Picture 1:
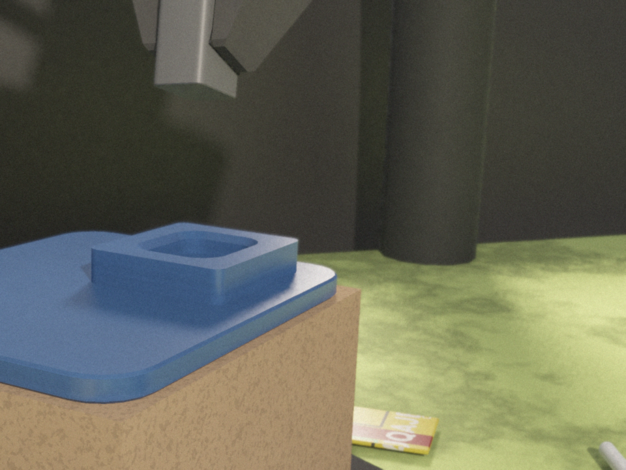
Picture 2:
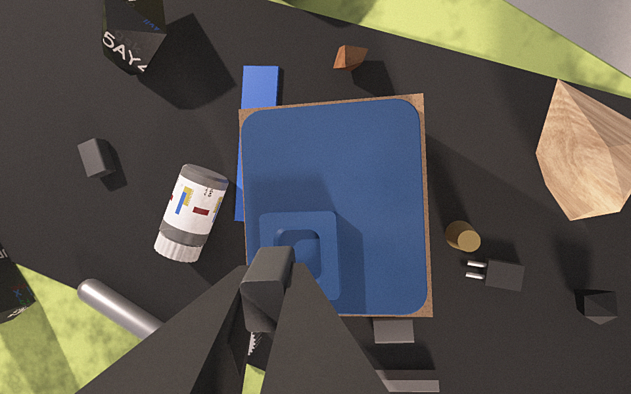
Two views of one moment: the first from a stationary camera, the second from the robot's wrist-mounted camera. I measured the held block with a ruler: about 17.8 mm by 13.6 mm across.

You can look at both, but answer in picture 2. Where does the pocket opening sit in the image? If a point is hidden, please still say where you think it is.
[298, 256]

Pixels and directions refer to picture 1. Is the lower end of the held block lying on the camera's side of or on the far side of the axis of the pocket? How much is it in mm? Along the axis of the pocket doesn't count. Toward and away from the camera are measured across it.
camera's side, 1 mm

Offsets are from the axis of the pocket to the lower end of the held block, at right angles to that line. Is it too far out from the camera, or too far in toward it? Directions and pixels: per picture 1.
Too far in toward the camera, 1 mm.

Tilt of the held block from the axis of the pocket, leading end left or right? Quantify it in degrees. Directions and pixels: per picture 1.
left, 2.8°

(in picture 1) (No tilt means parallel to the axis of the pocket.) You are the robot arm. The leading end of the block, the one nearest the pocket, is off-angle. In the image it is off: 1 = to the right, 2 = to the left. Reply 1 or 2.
2

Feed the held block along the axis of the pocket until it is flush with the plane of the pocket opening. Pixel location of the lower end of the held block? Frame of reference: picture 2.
[300, 252]

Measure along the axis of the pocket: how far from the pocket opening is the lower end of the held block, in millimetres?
37 mm

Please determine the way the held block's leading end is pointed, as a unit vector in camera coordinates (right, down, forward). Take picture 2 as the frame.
[0.07, -0.26, 0.96]

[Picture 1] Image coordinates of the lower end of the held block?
[195, 92]

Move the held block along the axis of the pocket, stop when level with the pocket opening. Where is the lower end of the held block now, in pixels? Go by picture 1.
[191, 244]

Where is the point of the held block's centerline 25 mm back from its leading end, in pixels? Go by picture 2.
[265, 304]

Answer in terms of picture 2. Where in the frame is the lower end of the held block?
[278, 268]

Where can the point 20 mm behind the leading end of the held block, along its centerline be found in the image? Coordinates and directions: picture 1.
[201, 9]

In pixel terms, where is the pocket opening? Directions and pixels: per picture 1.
[198, 243]

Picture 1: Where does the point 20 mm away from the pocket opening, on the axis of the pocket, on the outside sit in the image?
[200, 162]

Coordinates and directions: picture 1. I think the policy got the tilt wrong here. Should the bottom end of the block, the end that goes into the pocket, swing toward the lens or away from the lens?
away

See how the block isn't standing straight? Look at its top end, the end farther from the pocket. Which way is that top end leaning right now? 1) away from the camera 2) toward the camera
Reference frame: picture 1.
1

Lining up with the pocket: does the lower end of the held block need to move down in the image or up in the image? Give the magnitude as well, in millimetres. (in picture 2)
down, 2 mm

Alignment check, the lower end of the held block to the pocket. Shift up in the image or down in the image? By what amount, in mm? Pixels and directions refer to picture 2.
down, 2 mm

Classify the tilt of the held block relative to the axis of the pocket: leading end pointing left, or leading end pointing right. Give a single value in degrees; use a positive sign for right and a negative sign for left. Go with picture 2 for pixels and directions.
-6.1

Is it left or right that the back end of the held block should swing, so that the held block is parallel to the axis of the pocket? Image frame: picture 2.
left

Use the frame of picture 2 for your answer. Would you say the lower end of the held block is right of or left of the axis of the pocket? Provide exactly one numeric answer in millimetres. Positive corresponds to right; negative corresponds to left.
1

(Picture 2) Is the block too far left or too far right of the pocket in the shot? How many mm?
Right, 1 mm
